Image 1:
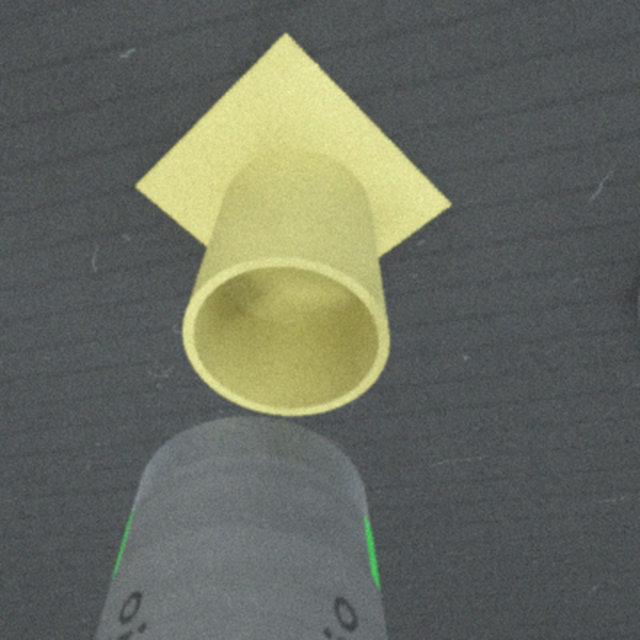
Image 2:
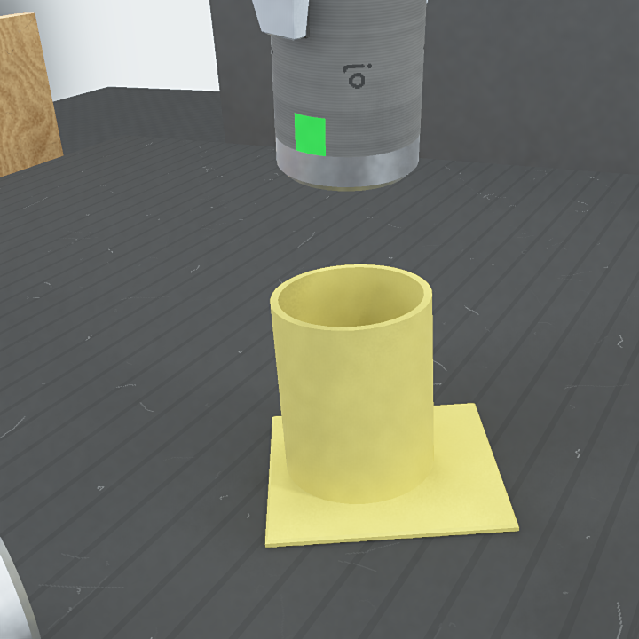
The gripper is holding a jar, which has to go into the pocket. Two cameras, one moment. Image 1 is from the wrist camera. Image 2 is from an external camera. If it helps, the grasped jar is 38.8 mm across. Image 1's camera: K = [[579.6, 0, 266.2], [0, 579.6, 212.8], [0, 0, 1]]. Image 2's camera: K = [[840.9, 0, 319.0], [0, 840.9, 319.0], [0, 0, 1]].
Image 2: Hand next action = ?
Tilt the jar's tail end 3° to the left and 7° further from the camera, pivoting on its leading end. Move the jar 3.5 mm nearer to the camera. Then push it straight in.
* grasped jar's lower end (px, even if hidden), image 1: (252, 495)
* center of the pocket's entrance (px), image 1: (284, 343)
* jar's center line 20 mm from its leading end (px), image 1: (245, 613)
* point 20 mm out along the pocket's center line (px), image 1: (278, 412)
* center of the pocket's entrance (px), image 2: (350, 294)
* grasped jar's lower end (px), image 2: (347, 165)
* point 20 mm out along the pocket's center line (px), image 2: (347, 229)
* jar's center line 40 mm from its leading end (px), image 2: (347, 14)
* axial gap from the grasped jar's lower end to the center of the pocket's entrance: 37.3 mm
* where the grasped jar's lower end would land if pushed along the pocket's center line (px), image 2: (354, 289)
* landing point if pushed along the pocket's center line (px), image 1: (270, 347)

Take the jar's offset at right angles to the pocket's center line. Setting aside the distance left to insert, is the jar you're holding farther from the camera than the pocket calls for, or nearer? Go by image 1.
Farther

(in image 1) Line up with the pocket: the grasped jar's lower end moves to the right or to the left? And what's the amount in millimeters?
right, 3.2 mm

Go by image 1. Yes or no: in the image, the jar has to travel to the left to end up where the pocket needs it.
No
